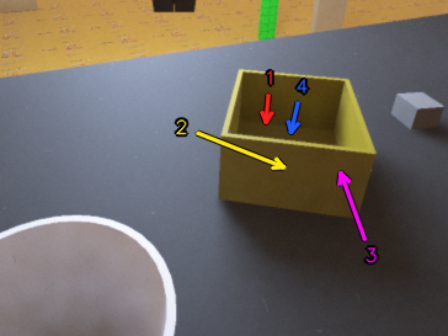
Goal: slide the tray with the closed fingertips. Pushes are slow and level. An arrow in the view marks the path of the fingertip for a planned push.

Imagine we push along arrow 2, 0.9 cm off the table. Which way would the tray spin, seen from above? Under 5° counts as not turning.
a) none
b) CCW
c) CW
b
